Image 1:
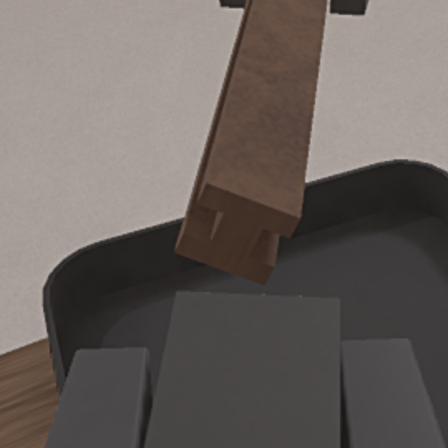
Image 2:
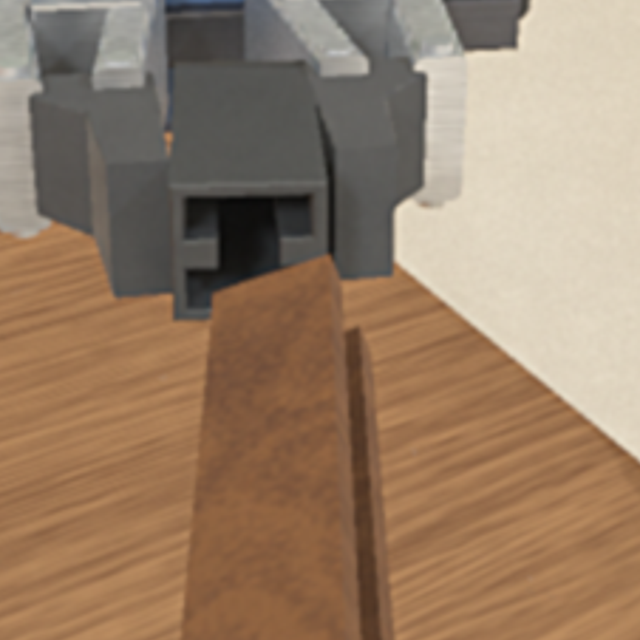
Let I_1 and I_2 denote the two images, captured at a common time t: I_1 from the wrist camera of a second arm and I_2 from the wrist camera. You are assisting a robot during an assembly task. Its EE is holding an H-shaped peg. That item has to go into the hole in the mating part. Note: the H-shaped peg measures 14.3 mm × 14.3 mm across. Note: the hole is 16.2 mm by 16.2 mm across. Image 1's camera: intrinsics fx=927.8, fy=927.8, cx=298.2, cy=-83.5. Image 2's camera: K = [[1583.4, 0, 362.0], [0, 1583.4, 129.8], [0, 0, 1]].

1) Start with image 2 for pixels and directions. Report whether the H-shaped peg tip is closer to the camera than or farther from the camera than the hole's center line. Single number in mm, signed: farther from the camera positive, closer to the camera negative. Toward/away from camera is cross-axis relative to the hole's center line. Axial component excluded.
-0.5
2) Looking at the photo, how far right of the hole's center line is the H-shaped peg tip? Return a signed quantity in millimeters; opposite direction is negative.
4.8
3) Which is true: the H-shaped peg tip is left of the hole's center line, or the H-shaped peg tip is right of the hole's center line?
Right
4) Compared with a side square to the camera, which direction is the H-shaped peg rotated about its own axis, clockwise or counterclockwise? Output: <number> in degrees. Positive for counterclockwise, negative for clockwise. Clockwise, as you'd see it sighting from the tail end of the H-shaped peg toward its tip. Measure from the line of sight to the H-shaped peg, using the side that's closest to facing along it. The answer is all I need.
21
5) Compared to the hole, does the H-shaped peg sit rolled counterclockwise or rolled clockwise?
Counterclockwise
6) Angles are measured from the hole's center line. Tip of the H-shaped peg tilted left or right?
Right
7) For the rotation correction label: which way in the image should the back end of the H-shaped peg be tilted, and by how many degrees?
Right, 3°
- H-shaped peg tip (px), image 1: (236, 235)
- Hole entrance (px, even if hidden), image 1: (258, 350)
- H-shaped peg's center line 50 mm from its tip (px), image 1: (275, 48)
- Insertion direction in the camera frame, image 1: [-0.04, 0.41, -0.91]
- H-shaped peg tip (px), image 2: (293, 323)
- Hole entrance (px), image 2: (249, 253)
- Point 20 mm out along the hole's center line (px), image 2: (253, 336)
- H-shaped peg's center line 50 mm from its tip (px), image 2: (292, 619)
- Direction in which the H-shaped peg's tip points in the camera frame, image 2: [-0.04, -0.41, 0.91]
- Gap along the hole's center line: 18.8 mm
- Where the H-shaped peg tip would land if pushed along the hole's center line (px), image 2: (286, 247)
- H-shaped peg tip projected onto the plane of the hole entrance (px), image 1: (220, 344)
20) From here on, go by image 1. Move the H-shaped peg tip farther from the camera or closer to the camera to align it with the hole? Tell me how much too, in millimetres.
Farther, 0.4 mm
